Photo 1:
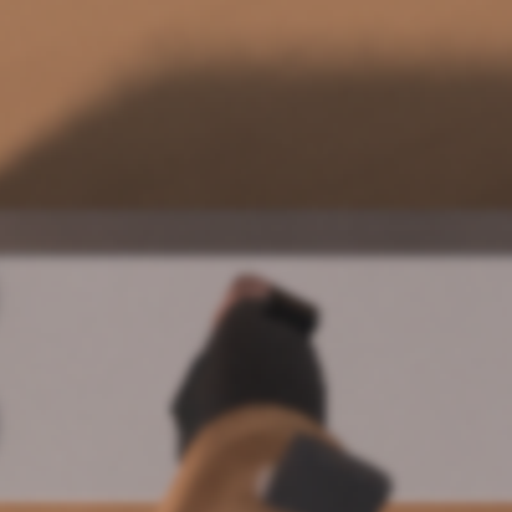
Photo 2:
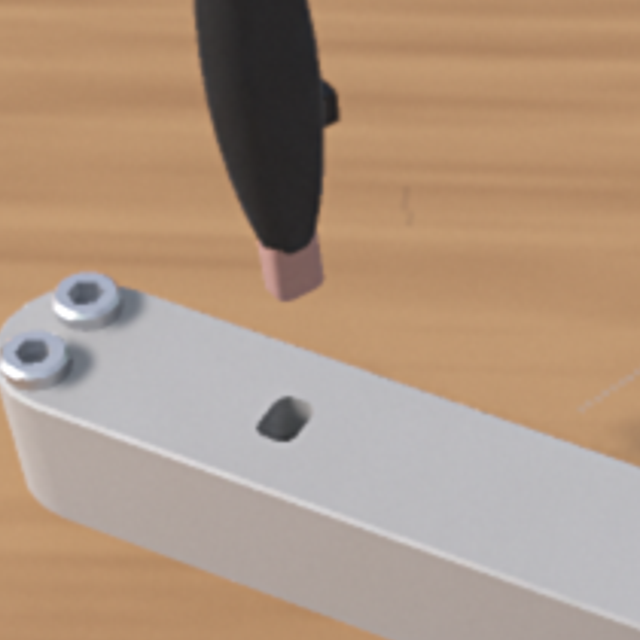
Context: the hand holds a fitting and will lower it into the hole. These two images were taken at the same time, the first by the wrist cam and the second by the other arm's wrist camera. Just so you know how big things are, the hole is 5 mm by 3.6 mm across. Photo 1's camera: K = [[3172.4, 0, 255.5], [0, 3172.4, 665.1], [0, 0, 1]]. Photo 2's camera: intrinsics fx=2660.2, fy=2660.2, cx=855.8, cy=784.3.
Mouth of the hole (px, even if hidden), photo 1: (273, 383)
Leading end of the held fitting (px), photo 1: (246, 312)
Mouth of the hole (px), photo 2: (285, 419)
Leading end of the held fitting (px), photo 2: (295, 283)
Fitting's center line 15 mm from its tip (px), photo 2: (272, 140)
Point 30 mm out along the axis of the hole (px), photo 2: (236, 129)
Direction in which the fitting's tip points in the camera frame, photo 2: [-0.06, 0.57, 0.82]
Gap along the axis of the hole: 8.9 mm
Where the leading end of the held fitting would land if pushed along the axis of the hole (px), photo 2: (307, 363)
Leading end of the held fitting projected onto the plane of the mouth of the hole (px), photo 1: (247, 279)

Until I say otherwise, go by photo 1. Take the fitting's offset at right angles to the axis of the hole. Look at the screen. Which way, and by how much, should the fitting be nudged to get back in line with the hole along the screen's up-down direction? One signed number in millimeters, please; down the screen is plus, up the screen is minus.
+6.4 mm

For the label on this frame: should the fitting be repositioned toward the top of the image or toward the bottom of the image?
Bottom

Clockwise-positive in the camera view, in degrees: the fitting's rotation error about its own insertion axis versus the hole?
27°

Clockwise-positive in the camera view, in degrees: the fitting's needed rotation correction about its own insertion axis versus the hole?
-27°

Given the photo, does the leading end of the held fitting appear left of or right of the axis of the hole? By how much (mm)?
1.6 mm left

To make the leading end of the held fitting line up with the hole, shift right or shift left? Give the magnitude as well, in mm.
1.6 mm right

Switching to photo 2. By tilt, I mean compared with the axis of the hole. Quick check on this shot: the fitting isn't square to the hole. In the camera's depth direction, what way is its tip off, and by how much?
Away from the camera, 2°

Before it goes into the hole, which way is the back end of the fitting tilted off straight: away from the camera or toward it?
The back end is tilted 2° toward the camera.

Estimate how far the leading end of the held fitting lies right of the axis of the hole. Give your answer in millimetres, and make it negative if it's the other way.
2.5
